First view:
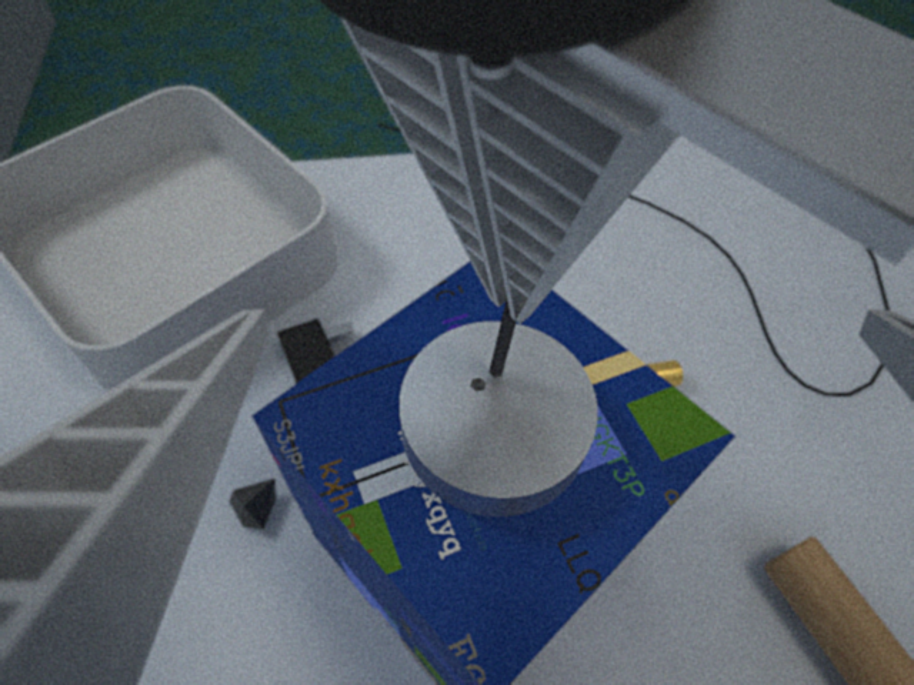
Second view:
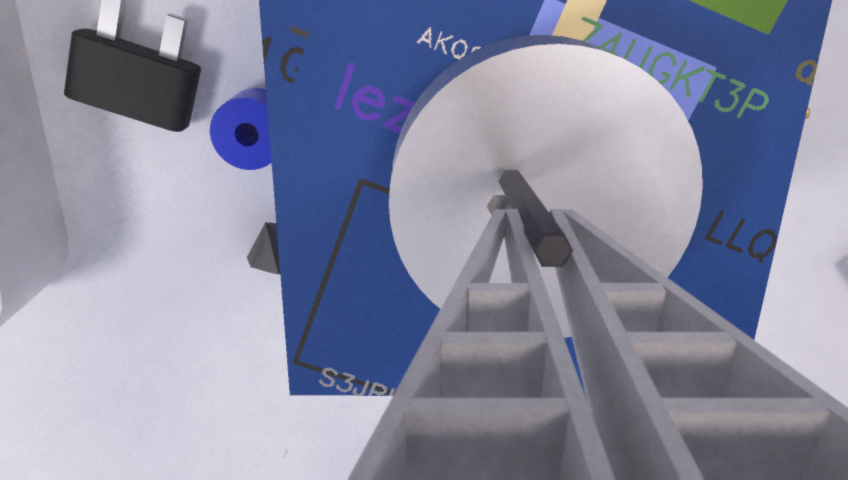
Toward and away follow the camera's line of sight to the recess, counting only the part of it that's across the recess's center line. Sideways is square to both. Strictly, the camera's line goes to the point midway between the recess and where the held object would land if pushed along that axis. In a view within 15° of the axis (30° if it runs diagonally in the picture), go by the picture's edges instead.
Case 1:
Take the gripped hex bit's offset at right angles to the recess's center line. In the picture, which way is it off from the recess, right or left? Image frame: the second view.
right
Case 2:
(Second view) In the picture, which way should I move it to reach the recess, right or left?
left
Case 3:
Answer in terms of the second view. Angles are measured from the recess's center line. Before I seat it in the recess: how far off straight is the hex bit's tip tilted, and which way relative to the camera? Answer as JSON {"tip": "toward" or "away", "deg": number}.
{"tip": "away", "deg": 8}
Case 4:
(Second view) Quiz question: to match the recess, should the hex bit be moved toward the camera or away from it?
Away from it
